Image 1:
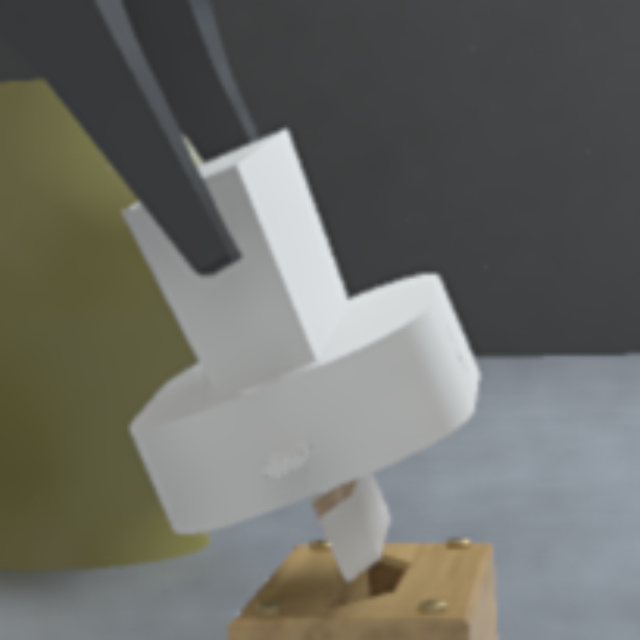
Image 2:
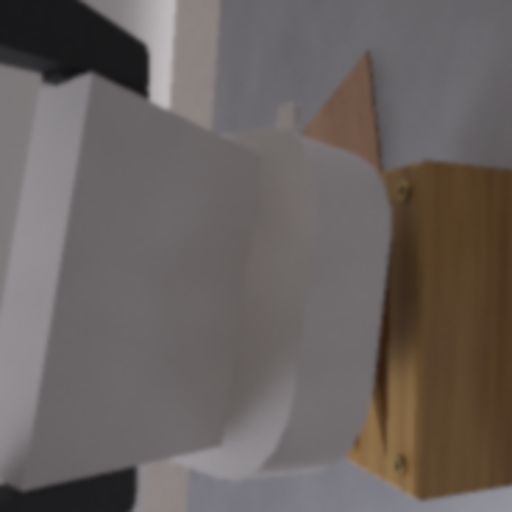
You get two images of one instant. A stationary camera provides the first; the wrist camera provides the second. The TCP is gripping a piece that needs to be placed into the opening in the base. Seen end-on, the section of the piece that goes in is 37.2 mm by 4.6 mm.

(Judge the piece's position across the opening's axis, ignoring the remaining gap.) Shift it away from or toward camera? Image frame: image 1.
Away

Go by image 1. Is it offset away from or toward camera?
Toward

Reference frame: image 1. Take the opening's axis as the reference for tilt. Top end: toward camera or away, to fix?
away

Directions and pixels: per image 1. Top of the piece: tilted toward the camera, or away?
Toward

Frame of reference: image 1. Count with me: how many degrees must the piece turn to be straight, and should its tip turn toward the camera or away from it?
5 degrees, toward the camera.

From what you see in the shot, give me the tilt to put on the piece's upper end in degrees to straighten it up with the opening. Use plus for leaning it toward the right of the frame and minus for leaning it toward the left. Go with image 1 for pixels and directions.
20°

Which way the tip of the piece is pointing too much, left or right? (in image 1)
It points too much to the right.
